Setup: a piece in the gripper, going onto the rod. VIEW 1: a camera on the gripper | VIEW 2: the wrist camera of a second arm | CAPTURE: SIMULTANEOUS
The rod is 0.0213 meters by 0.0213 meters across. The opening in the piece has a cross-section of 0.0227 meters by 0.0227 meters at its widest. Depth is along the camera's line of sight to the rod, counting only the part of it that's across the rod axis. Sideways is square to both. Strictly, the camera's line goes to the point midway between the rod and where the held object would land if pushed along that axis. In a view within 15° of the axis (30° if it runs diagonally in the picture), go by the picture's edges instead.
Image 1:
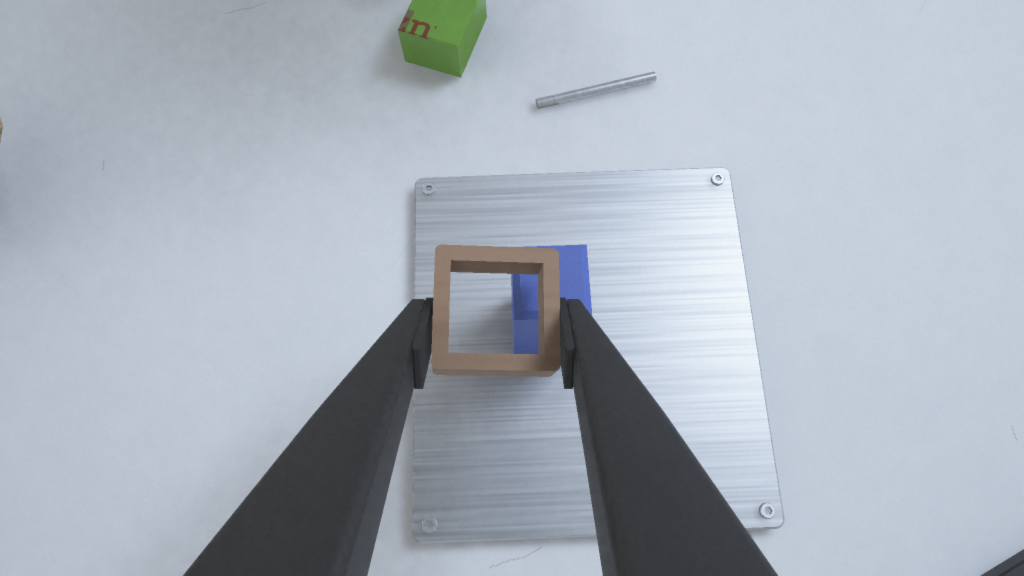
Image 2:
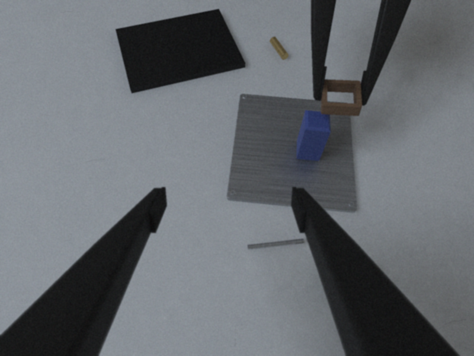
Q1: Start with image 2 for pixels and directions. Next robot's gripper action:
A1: Swing the piece's rear end 6° right, pivoting on its lower end. Twist it 2° counterclockwise, as seen from its rear end. Shift the piece 11.7 mm left and 16.6 mm to the near side. Then push it straight on.
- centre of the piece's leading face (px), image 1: [494, 316]
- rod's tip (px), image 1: [551, 279]
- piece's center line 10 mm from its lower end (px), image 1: [497, 306]
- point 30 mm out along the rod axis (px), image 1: [558, 237]
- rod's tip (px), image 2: [318, 119]
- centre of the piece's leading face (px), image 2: [339, 101]
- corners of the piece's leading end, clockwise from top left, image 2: [321, 88], [357, 89], [359, 116], [320, 114]
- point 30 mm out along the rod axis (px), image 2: [326, 94]
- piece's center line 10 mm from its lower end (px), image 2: [341, 92]
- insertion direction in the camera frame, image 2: [-0.01, 0.50, 0.87]
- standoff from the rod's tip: 9.7 mm
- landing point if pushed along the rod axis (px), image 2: [336, 109]
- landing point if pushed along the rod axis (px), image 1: [494, 325]
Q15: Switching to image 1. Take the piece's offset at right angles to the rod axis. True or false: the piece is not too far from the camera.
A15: True
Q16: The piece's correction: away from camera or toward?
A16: Away from the camera.
